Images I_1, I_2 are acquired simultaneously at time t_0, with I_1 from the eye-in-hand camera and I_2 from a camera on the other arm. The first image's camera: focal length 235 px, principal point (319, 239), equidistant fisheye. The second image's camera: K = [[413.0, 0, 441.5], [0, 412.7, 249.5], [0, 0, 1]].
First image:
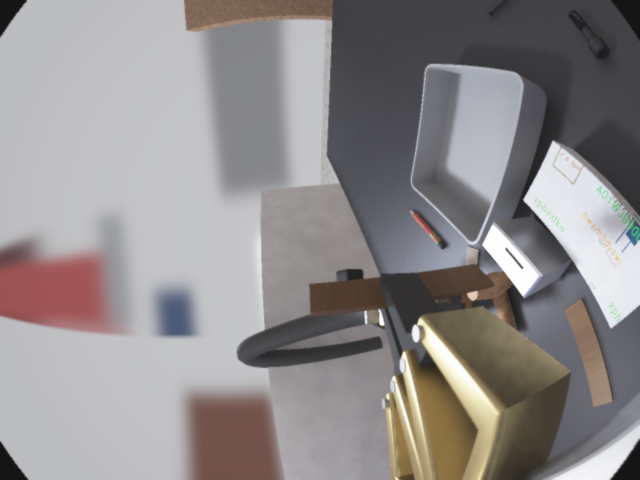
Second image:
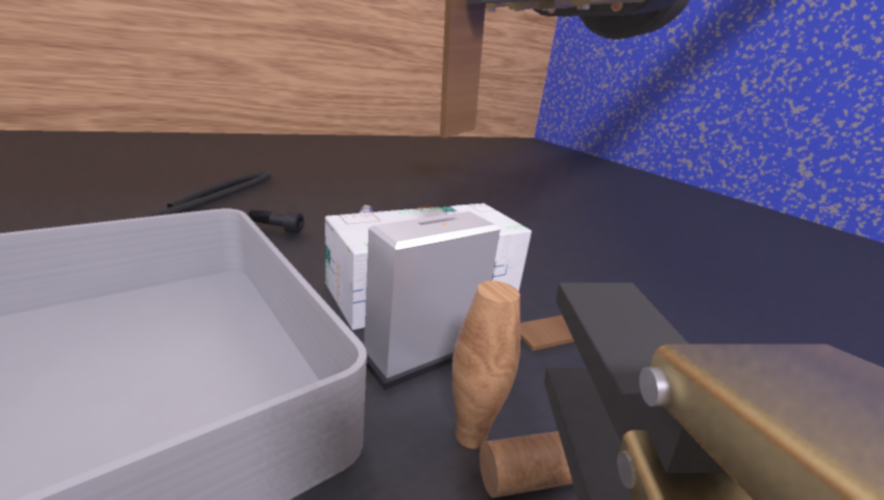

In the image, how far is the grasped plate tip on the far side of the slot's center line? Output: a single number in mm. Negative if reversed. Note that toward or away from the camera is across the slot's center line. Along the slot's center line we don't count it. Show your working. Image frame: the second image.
The second image: tip at (458, 133), slot at (438, 220)
The first image: tip at (483, 274), slot at (514, 258)
Let g be the gap along the axis, d the offset away from the second image's camera, and s the offset to the right in the second image
s ≈ 3.7 mm
In the second image it looks 35.8 mm out along the axis: 0.94 g + 0.35 d = 35.8
In the first image it looks 19.5 mm out along the axis: 0.58 g - 0.81 d + 0.07 s = 19.5
Solving: g = 37.1 mm, d = 2.8 mm
So: 2.8
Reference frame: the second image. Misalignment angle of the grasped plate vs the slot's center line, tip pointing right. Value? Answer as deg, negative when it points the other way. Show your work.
Tip at (458, 133)
30 mm back along its center line: (463, 50)
If it were straight, that would be at (468, 50)
The difference has a component of 4.8 px left
At about 2.73 px/mm, that's 4.8 / 2.73 = 1.8 mm
Its back end leans asin(1.8 / 30) = 3° that way, so its tip points right
So: 3
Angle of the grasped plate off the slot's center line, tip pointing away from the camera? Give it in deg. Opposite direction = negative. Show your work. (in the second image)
If it were straight, the grasped plate would be seen about 81° from end-on
It's seen about 75° from end-on
Its back end leans 81 - 75 = 6° towards the camera, so its tip points away from the camera
So: 6
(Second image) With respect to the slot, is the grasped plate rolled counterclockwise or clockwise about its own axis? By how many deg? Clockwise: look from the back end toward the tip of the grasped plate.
Counterclockwise, 14°
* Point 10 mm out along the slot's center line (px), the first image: (505, 260)
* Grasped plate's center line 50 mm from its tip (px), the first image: (405, 288)
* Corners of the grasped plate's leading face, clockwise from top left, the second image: (439, 137), (470, 128), (475, 129), (444, 138)
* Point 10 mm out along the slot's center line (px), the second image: (441, 198)
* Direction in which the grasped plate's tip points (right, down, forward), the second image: [-0.04, 0.86, 0.51]
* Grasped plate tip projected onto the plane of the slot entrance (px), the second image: (447, 219)
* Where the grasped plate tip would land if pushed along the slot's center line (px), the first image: (518, 263)
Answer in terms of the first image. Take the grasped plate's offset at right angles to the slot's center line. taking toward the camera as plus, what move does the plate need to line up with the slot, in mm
-2.6 mm
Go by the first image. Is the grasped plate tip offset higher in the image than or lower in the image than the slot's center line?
Lower
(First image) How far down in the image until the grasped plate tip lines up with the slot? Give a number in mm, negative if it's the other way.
-4.0
